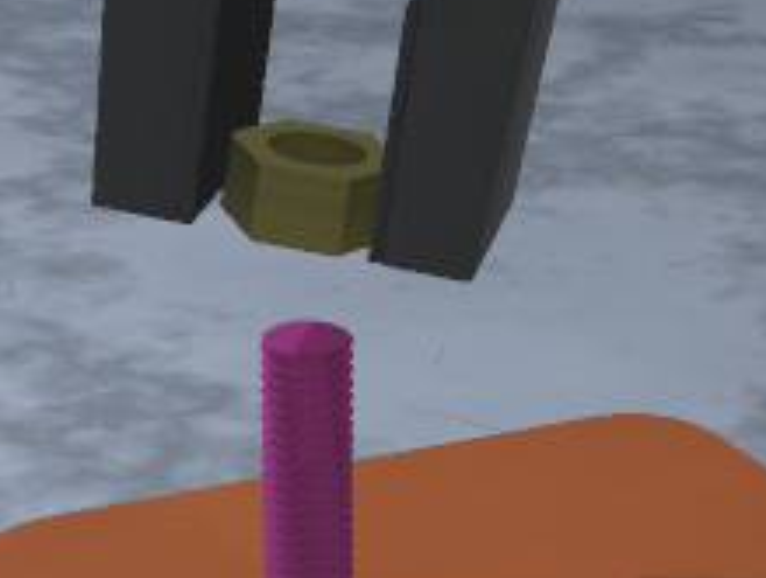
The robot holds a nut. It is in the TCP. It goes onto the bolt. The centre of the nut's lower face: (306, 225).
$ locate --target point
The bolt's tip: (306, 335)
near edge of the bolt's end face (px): (307, 352)
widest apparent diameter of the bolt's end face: 91 px
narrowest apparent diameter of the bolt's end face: 32 px
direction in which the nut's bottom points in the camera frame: [-0.16, 0.92, 0.35]
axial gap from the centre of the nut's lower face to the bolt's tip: 9.8 mm
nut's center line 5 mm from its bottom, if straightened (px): (306, 167)
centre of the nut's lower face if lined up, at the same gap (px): (306, 225)
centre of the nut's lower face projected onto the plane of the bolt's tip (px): (307, 335)

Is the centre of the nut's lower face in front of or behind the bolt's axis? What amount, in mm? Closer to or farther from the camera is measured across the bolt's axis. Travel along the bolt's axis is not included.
behind, 0.1 mm

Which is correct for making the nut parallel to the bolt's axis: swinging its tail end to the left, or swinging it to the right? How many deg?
left, 8 degrees
